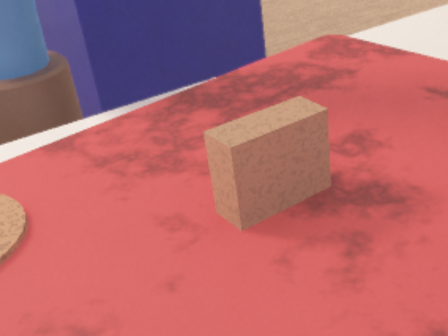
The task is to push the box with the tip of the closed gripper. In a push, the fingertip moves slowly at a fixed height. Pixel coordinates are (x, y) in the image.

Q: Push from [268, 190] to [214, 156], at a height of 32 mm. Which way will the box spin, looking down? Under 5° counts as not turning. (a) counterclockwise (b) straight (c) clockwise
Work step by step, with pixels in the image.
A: In the image, it goes mostly left.
The center of mass is at [271, 160]. Projected to the push's height, it's at [270, 151].
The push's line passes below the center of mass.
Pushing left, below the center of mass, turns it clockwise.
Answer: c
